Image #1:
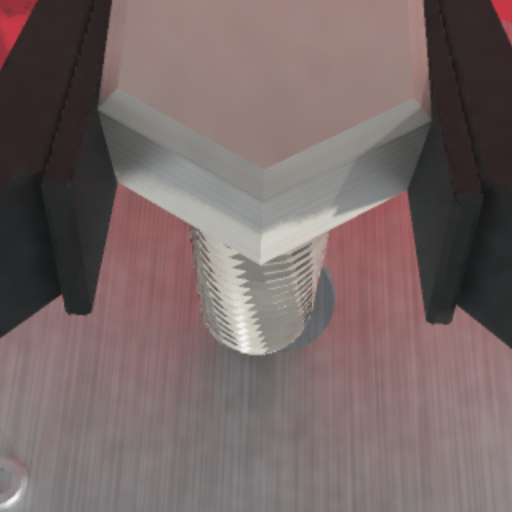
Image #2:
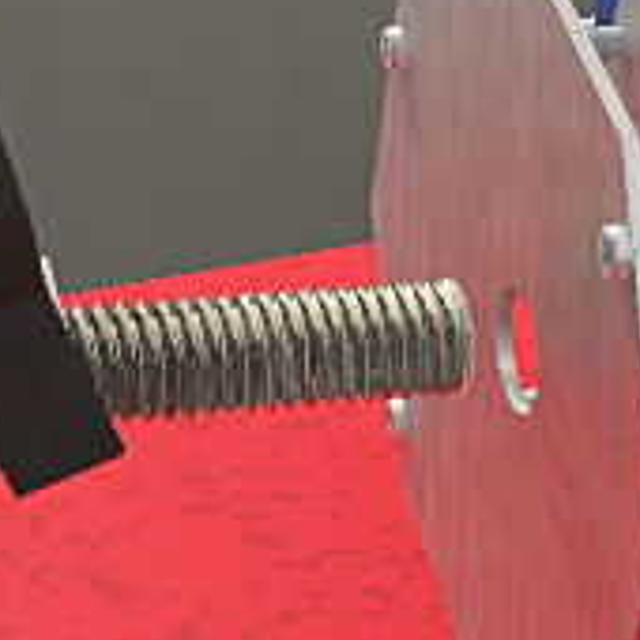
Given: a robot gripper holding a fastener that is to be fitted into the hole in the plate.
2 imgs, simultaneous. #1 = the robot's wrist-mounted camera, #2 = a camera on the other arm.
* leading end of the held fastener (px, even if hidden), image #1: [256, 300]
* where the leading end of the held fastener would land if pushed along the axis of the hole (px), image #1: [255, 322]
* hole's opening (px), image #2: [516, 351]
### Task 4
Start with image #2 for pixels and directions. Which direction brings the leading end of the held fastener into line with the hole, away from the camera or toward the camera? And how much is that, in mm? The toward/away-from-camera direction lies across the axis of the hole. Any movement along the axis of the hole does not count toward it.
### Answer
away, 4.5 mm
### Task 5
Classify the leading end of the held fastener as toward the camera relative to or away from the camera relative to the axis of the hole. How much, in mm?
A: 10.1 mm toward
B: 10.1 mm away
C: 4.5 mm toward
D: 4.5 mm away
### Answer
C
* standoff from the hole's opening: 9.6 mm
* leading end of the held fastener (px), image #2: [456, 336]
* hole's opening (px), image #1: [277, 295]
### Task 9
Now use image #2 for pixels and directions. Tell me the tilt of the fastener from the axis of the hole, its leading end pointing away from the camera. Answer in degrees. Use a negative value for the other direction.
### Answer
0
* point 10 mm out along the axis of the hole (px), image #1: [279, 270]
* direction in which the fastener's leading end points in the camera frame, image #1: [-0.03, 0.50, 0.86]
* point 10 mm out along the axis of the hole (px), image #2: [446, 357]
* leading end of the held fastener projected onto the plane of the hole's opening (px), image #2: [524, 330]
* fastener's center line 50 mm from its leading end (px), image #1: [264, 120]
